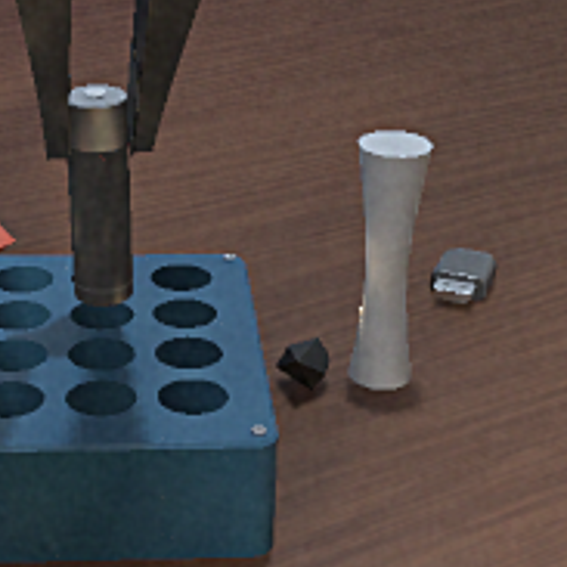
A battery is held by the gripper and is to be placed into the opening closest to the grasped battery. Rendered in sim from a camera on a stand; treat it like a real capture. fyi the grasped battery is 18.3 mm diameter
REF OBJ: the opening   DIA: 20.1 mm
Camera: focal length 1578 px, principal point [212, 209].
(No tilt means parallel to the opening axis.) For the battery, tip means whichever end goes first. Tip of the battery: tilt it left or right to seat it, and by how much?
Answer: Left by 2°
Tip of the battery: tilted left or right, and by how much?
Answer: Right by 2°
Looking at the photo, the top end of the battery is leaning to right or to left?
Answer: left
